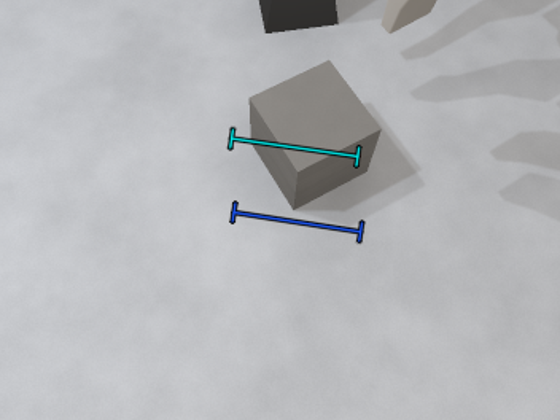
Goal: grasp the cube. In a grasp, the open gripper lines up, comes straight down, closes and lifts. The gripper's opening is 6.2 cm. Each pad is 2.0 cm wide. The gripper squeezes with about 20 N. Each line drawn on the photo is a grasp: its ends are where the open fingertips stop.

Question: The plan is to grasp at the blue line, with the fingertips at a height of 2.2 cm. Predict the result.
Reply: The fingers miss it, and close on air.
